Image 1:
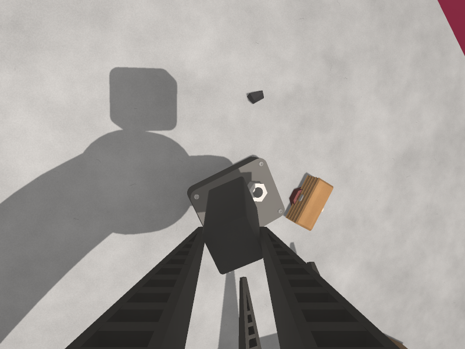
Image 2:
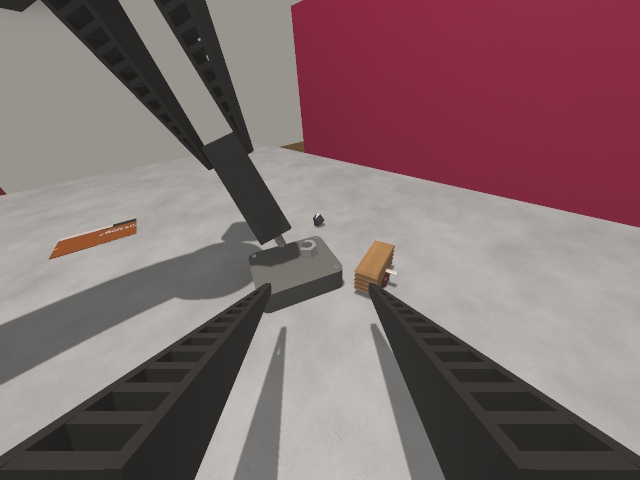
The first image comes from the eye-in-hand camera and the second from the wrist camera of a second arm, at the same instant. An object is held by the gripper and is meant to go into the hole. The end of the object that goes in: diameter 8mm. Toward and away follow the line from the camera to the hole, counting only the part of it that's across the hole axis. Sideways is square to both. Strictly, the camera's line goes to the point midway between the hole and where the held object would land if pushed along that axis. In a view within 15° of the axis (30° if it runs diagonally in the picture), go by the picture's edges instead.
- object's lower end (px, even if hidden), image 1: (232, 194)
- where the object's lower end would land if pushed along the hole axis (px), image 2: (282, 245)
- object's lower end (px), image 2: (282, 244)
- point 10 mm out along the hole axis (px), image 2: (306, 235)
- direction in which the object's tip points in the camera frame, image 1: [0.00, -0.18, 0.98]
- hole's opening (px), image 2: (307, 244)
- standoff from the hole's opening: 0.1 cm
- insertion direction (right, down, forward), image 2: [0.06, 0.82, 0.57]
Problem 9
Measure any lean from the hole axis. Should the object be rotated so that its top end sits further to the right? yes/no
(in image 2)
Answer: yes
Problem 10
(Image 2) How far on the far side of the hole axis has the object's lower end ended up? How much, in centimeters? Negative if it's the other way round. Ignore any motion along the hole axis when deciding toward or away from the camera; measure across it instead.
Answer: 0.5
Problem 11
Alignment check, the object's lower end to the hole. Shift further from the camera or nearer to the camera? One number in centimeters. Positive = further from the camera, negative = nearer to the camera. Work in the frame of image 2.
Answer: -0.5
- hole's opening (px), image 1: (257, 192)
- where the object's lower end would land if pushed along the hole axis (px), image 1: (232, 194)
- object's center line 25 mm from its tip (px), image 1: (232, 203)
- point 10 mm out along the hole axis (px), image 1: (262, 194)
